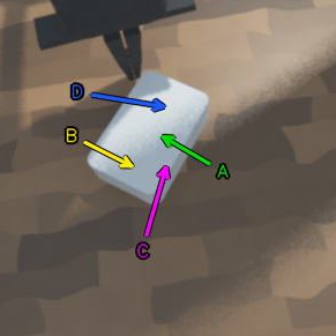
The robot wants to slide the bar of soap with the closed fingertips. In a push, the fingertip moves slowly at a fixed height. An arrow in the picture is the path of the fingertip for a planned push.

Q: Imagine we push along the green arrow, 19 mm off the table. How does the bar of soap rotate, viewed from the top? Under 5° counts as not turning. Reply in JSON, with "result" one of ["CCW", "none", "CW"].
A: {"result": "none"}
